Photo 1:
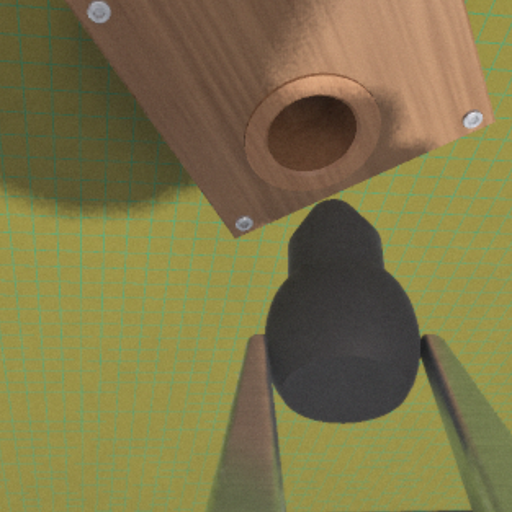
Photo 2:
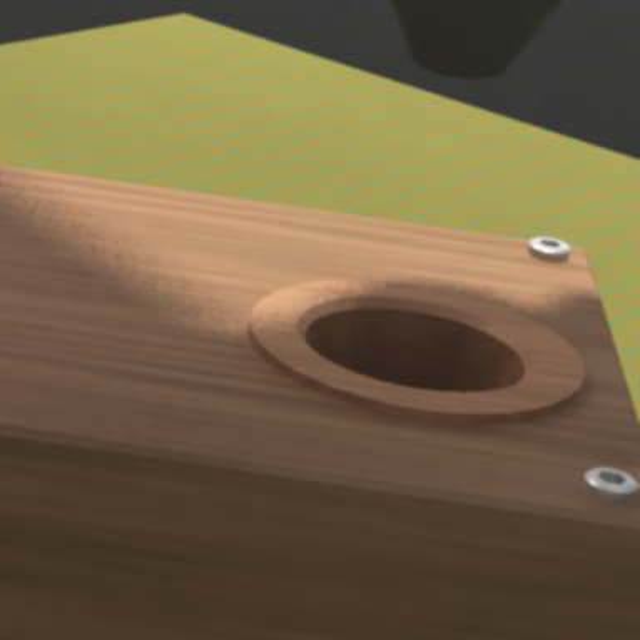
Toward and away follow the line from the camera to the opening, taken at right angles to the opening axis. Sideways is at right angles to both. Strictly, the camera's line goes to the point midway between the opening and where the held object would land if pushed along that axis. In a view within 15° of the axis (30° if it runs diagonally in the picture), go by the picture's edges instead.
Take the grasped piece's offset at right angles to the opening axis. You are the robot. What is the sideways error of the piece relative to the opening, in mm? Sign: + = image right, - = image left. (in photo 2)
-1.0 mm

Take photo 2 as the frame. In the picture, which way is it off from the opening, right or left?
left

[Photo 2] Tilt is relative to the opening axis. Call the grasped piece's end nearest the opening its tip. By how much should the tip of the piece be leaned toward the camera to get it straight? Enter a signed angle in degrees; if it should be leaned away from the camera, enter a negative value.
9°

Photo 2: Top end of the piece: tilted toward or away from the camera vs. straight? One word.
toward

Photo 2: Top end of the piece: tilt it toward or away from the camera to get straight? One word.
away

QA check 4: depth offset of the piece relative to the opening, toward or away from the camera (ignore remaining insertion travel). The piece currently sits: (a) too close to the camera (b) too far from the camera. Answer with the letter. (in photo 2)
a
